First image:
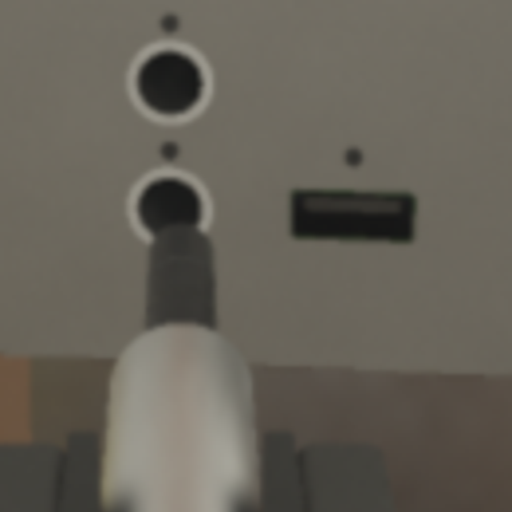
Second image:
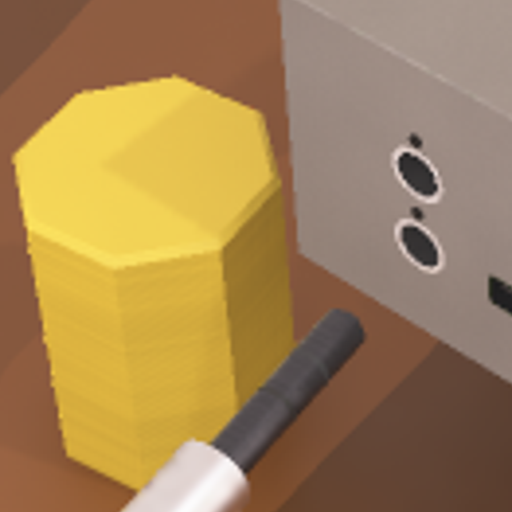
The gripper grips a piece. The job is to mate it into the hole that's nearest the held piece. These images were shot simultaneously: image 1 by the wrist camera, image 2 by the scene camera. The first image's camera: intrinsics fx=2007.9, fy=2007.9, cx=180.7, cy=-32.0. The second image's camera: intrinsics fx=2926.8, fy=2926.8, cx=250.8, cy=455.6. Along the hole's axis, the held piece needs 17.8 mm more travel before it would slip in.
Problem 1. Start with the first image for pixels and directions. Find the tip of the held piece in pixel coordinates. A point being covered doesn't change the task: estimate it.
[181, 251]
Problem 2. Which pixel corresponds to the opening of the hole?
[169, 209]
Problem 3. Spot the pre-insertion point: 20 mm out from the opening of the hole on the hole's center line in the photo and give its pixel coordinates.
[145, 274]
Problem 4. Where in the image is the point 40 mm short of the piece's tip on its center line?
[181, 448]
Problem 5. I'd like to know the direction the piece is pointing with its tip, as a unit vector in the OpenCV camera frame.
[0.00, -0.23, 0.97]
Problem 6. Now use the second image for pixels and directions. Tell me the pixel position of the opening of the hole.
[419, 245]
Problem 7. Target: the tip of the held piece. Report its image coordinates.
[349, 322]
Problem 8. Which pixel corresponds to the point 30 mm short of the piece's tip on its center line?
[215, 473]
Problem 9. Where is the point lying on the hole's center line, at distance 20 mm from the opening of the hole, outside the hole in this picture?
[321, 329]
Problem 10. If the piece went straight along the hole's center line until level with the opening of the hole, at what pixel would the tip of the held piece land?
[437, 248]
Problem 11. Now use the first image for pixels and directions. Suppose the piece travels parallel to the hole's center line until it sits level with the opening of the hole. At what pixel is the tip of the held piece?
[200, 195]
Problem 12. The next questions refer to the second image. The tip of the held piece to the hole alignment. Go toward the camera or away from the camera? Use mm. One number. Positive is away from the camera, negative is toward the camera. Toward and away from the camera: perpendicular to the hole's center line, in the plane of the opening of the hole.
3.1
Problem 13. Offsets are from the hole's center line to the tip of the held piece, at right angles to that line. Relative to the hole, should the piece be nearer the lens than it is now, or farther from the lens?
Farther
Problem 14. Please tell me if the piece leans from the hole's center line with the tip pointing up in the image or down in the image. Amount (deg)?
up, 7°
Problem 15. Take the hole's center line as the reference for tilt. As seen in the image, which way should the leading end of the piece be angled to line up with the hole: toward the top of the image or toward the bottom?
bottom
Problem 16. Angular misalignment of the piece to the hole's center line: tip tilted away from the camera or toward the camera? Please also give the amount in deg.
away, 1°
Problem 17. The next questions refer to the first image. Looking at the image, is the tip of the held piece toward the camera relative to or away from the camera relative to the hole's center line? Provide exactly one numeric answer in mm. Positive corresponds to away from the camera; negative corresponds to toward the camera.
-2.5
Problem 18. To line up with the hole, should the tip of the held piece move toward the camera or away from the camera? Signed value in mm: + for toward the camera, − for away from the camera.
-2.5
